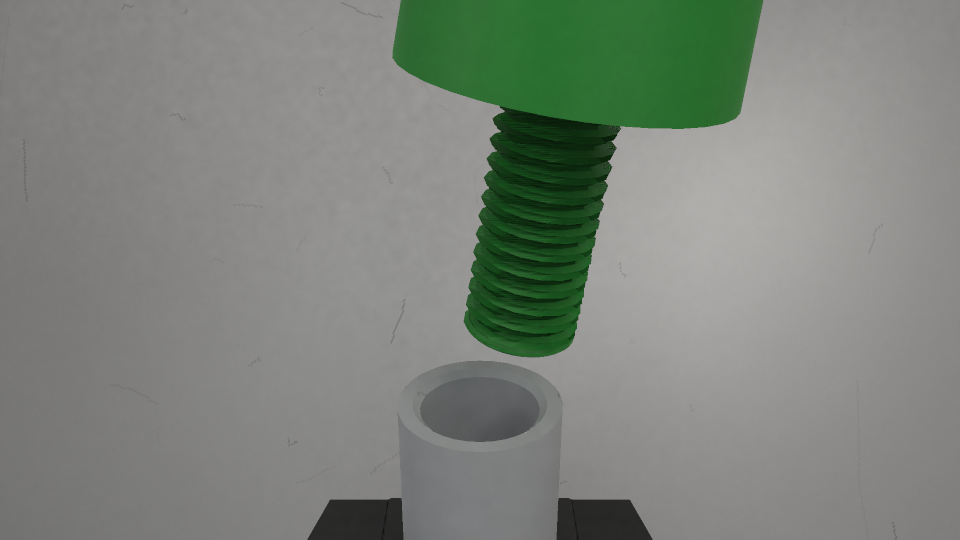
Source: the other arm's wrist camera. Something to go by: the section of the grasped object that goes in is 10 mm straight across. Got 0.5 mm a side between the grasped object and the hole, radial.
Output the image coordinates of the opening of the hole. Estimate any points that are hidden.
x=479, y=402
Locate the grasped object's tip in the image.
x=518, y=329
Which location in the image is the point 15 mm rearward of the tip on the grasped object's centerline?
x=548, y=165
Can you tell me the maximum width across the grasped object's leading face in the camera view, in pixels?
110
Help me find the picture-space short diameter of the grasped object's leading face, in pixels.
53
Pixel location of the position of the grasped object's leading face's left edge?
x=464, y=322
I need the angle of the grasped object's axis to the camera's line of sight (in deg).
61
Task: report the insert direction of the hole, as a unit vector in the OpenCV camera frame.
[0.00, 0.92, 0.40]
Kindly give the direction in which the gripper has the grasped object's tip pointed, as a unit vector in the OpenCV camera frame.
[-0.14, 0.89, 0.43]
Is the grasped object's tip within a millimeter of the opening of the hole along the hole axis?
No
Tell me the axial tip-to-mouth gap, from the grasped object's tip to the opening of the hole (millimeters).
8
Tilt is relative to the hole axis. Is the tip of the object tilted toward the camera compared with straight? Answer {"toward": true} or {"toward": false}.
{"toward": false}
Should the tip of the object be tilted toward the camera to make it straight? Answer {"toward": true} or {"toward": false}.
{"toward": true}
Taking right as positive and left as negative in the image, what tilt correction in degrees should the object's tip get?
8°
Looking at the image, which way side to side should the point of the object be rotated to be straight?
Right
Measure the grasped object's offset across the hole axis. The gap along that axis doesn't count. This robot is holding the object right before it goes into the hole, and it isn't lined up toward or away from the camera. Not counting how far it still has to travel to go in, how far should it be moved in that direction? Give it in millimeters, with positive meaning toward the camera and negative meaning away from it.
-1 mm
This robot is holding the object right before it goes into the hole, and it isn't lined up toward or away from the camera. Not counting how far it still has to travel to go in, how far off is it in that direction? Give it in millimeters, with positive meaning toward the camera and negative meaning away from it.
+1 mm
